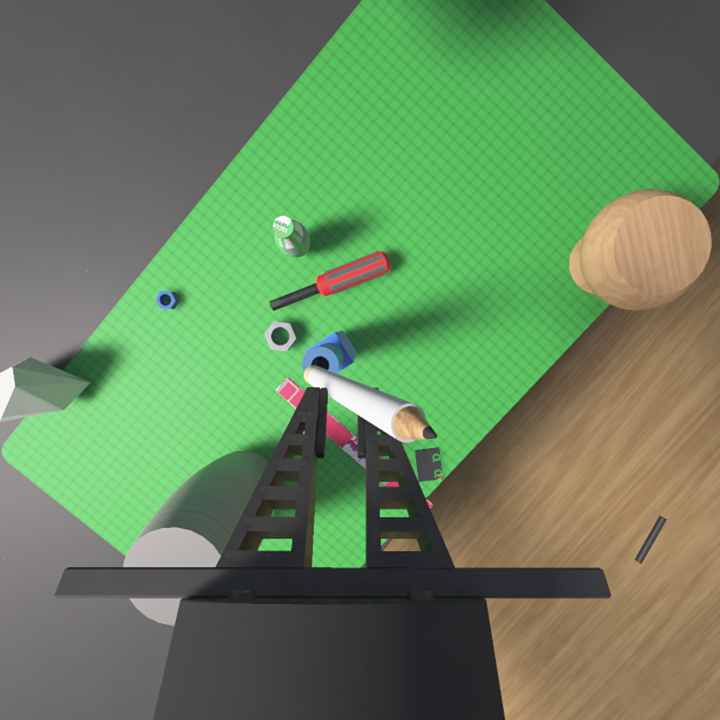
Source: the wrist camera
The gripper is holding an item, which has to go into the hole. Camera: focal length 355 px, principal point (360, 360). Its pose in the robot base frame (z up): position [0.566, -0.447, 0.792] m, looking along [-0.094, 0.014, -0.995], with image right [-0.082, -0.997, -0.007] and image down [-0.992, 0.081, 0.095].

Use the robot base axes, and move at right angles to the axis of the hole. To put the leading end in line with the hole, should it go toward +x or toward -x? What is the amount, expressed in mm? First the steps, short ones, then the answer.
Move to the right ≈ -0.4 mm, along [-0.08, -1.00, 0.00]
Move toward the bottom of the picture ≈ -0.7 mm, along [-1.00, 0.08, 0.00]
x: -0.4 × -0.08 + -0.7 × -1.0 = 0.7 mm
=> 0.7 mm +x

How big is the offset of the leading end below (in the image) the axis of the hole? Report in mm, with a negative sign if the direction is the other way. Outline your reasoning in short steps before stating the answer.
Leading end at (312, 374), hole at (320, 365)
Gap along the axis ≈ 31.4 mm
Pushed straight in, it lands at (321, 366)
Its miss has a component of 1.3 px toward the bottom of the picture
Scale that way ≈ 1.89 px/mm
Offset = 1.3 / 1.89 = 0.7 mm
=> 0.7

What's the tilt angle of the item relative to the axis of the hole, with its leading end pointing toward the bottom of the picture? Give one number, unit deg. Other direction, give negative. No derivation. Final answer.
1

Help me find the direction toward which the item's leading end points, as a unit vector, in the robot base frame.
[0.02, 0.36, -0.93]

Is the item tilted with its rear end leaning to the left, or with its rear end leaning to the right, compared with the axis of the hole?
Right

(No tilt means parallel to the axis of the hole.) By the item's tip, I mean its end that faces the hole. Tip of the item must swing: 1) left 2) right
2

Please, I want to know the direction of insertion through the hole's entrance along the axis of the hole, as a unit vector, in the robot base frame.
[0.00, 0.00, -1.00]

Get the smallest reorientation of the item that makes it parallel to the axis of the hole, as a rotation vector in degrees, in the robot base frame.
[-21, 1, 0]

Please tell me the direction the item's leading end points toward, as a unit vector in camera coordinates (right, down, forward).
[-0.35, -0.08, 0.93]

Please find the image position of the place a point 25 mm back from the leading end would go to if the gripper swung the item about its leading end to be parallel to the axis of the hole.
(303, 383)
